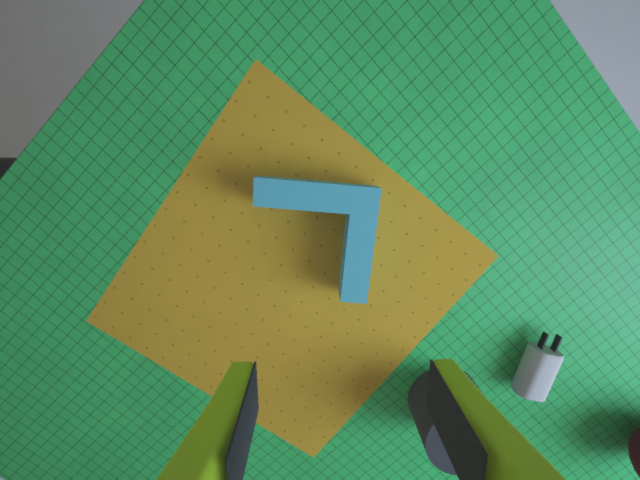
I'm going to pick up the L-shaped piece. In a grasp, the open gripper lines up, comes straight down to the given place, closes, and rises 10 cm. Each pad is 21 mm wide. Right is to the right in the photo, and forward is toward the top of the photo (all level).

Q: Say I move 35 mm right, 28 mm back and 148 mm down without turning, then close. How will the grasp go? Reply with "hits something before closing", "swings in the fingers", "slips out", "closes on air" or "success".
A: success
